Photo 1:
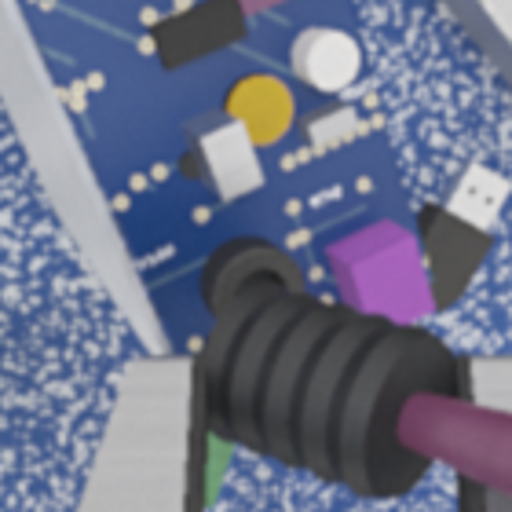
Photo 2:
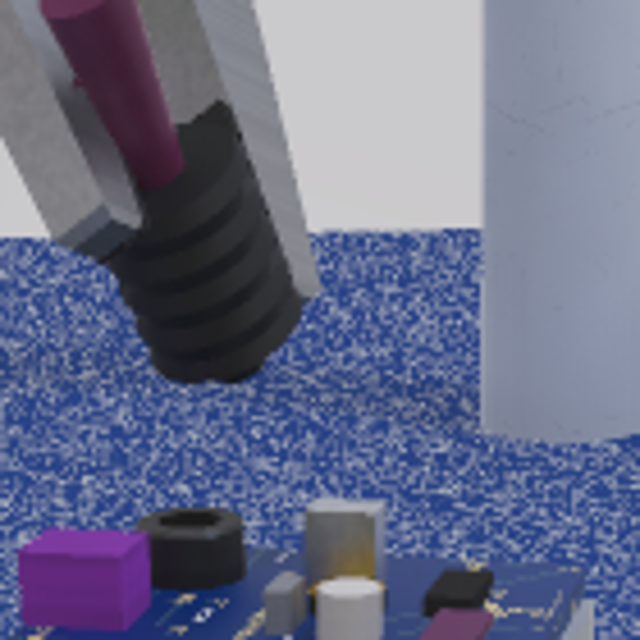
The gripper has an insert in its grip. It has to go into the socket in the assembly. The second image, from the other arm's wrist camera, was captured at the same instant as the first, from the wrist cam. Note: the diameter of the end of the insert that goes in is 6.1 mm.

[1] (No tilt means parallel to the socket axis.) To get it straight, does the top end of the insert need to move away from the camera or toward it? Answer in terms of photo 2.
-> Away
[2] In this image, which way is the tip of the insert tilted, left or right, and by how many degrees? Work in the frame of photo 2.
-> Right, 18 degrees
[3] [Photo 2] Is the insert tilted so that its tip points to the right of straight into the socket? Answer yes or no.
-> yes
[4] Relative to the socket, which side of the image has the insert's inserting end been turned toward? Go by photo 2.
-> Right
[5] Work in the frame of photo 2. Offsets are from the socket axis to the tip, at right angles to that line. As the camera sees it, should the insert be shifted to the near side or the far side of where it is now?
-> the near side
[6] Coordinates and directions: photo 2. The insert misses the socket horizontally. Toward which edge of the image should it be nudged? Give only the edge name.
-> left
